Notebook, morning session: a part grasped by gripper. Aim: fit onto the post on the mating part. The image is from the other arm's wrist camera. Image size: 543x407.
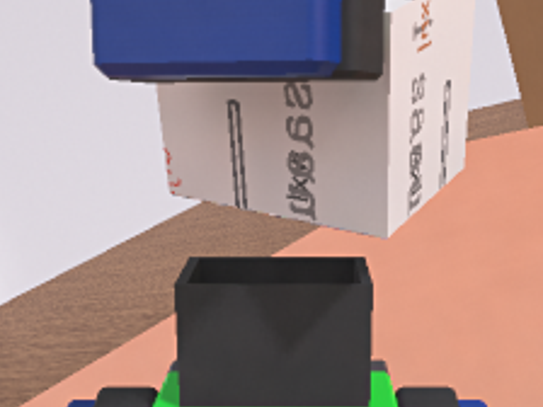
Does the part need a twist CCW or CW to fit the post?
It needs a 30° twist CCW.
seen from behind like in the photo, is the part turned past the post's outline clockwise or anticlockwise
clockwise
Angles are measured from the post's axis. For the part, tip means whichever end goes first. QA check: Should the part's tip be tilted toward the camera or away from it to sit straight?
The tip should be tilted 15° toward the camera.
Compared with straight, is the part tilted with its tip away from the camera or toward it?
It's tilted with its tip away from the camera.
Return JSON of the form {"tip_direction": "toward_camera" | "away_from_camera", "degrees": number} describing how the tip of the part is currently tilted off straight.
{"tip_direction": "away_from_camera", "degrees": 15}
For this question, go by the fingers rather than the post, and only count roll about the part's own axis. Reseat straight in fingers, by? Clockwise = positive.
-7°
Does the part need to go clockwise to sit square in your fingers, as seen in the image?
No
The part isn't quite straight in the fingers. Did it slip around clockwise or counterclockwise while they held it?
It slipped around clockwise, 7 degrees.
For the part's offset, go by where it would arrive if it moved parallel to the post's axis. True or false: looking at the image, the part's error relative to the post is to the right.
True
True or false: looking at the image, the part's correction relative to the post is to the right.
False
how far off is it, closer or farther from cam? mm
closer, 4.4 mm
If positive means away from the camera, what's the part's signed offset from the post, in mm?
-4.4 mm
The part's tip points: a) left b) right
b
